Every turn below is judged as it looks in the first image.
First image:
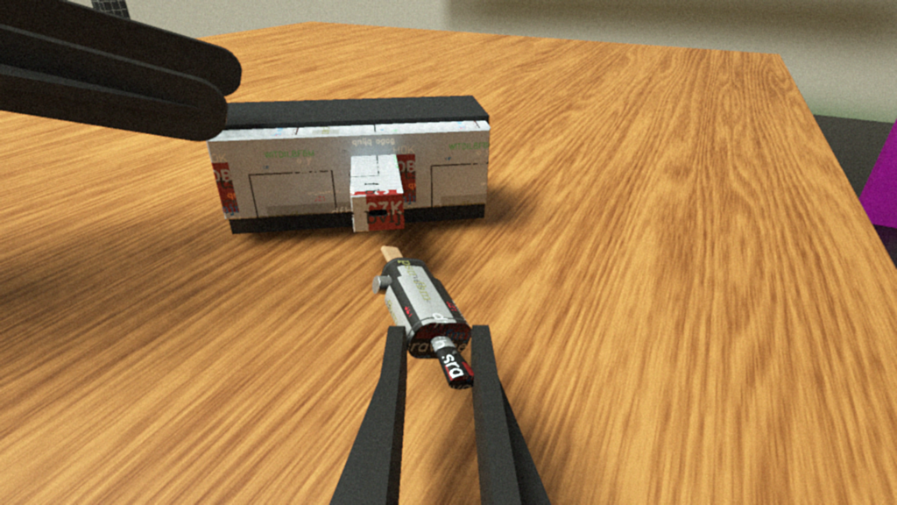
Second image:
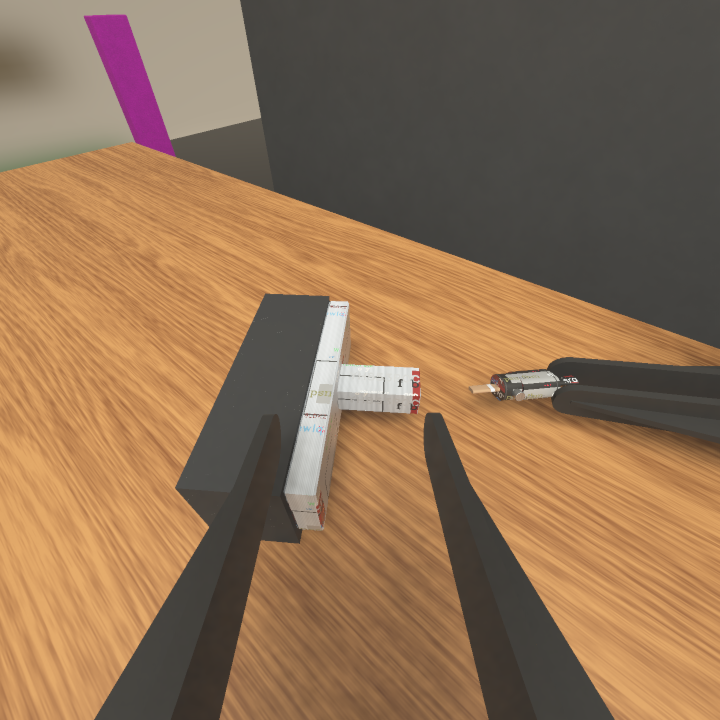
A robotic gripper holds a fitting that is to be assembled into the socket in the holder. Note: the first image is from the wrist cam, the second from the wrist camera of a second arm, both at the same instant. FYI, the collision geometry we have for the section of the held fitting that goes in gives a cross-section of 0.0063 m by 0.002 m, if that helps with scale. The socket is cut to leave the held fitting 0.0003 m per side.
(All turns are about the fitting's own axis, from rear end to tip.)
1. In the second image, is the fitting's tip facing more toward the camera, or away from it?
toward

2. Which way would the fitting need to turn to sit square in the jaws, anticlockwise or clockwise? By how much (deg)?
22° anticlockwise

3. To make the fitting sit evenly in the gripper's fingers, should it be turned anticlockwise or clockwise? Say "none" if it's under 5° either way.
anticlockwise

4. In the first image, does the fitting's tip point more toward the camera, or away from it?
away
